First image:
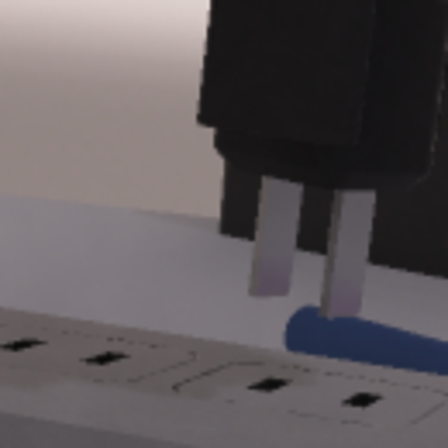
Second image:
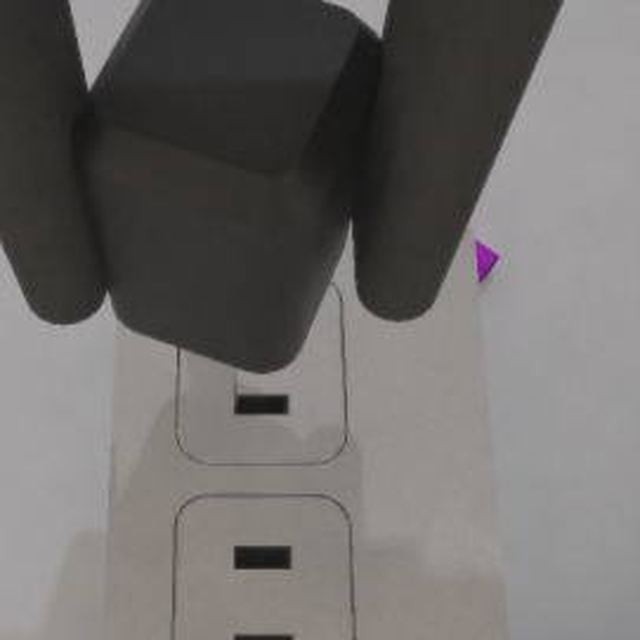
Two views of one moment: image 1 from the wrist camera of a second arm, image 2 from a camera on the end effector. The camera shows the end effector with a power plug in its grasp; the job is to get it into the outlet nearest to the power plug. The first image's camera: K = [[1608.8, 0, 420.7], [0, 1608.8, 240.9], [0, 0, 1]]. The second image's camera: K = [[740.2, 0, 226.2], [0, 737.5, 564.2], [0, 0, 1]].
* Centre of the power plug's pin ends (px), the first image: [303, 306]
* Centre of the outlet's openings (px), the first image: [315, 392]
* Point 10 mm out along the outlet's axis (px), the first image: [322, 315]
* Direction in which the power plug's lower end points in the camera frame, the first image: [-0.13, 0.98, 0.13]
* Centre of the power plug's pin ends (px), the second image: [231, 359]
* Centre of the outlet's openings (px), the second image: [261, 365]
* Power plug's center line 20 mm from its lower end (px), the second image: [230, 262]
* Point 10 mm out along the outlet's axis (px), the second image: [263, 330]
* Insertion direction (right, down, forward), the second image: [0.01, 0.23, 0.97]
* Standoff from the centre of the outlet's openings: 10.0 mm
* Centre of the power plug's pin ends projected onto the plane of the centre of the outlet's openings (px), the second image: [231, 392]
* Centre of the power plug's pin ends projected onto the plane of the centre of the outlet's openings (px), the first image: [296, 381]
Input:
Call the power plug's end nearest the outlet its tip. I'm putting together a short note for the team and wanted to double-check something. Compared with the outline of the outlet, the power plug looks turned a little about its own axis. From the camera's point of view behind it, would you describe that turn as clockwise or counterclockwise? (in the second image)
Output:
Clockwise
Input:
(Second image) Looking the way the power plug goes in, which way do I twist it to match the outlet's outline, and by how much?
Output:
Counterclockwise, 21.9°
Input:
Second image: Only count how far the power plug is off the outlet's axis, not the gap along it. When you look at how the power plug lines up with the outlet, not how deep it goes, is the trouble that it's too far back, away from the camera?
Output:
No
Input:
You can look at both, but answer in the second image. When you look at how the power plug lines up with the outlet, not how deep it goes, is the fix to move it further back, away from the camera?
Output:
Yes
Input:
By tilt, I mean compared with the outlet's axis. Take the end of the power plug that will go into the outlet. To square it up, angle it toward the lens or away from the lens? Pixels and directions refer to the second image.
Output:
Away from the lens
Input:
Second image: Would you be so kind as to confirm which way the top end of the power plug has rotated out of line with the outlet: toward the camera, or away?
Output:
Away
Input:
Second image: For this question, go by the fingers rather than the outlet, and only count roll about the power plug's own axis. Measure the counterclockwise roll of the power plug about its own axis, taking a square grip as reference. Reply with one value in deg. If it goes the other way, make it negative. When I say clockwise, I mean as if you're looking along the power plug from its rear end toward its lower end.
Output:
-22.3
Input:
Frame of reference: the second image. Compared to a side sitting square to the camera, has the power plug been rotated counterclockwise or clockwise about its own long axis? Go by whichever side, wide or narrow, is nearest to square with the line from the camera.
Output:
Clockwise
